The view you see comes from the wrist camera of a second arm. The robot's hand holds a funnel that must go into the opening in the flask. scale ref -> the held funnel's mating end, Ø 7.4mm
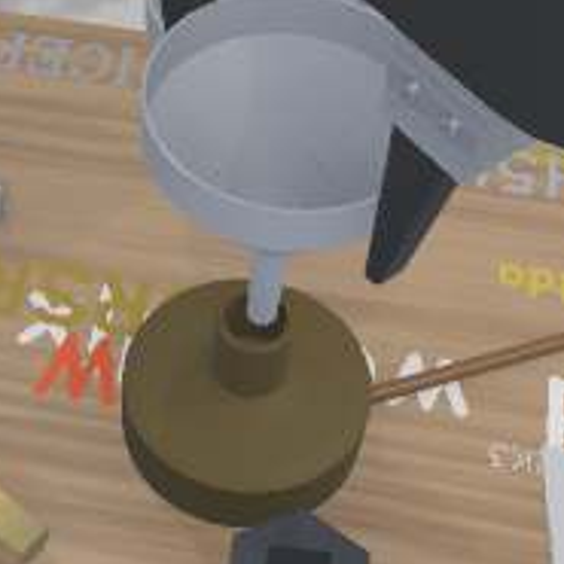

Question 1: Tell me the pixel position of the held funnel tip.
[261, 313]
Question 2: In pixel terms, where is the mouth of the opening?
[255, 317]
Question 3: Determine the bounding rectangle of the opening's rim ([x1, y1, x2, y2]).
[223, 291, 287, 344]
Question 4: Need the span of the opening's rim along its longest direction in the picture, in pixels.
64 px
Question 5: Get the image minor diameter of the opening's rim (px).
52 px
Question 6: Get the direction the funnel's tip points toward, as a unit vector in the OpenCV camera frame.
[-0.02, 0.59, 0.81]
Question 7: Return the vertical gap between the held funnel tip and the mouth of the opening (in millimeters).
0 mm
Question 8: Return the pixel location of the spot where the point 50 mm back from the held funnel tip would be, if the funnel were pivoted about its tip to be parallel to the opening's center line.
[284, 152]
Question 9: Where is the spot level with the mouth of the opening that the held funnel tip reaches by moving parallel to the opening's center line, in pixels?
[261, 313]
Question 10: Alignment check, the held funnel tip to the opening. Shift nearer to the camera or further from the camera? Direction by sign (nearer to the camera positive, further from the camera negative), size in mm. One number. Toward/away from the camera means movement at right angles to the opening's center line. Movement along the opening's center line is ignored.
+1
